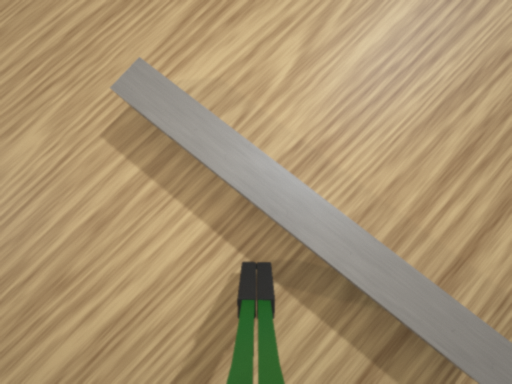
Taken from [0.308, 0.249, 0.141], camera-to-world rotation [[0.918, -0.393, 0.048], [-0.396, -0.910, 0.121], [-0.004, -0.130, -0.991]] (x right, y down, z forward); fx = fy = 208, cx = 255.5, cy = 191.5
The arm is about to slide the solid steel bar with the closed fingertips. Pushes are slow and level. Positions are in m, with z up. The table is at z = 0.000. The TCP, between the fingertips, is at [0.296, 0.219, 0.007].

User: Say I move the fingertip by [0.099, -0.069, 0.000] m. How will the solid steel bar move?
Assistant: It slides, and turns counterclockwise by about 10° (seen from above).
